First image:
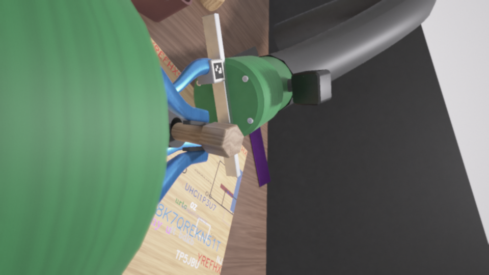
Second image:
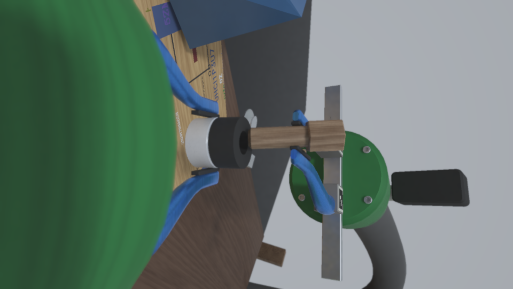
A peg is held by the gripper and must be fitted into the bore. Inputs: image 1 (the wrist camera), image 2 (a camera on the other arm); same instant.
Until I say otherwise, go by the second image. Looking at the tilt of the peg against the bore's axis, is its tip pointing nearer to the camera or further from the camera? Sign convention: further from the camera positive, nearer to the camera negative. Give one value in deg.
-17
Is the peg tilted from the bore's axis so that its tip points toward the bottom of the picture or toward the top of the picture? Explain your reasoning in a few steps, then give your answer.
Tip at x=248, y=138
30 mm back along its center line: x=314, y=136
If it were straight, that would be at x=314, y=138
The difference has a component of 2.2 px toward the top of the picture
At about 2.28 px/mm, that's 2.2 / 2.28 = 1.0 mm
Its tail end leans asin(1.0 / 30) = 2° that way, so its tip points toward the bottom of the picture
So: down
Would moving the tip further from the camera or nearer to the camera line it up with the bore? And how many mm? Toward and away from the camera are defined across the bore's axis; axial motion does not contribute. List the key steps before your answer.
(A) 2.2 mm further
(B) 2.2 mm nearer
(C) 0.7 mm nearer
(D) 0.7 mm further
The second image: tip at x=248, y=138, bore at x=243, y=142
The first image: tip at x=177, y=131, bore at x=176, y=126
Let g be the gap along the axis, d the offset away from the second image's camera, and s the offset downward in the second image
s ≈ -1.9 mm
In the second image it looks 2.2 mm out along the axis: 0.93 g + 0.37 d = 2.2
In the first image it looks 0.2 mm out along the axis: 0.78 g - 0.6 d - 0.17 s = 0.2
Solving: g = 1.5 mm, d = 2.2 mm
So: B
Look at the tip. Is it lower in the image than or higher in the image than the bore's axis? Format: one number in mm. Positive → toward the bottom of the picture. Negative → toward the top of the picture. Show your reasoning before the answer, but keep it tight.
Tip at x=248, y=138, bore at x=243, y=142
Gap along the axis ≈ 1.5 mm
Pushed straight in, it lands at x=245, y=138
Its miss has a component of 4.2 px toward the top of the picture
Scale that way ≈ 2.19 px/mm
Offset = 4.2 / 2.19 = 1.9 mm
So: -1.9
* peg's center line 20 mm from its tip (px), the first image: x=201, y=135
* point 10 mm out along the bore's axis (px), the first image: x=191, y=126
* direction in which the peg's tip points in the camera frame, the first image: [-0.76, -0.12, 0.64]
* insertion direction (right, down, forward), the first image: [-0.91, 0.00, 0.41]
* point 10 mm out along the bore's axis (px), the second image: x=264, y=142
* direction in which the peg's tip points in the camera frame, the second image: [-1.00, 0.04, 0.04]
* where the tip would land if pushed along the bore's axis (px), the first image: x=175, y=131
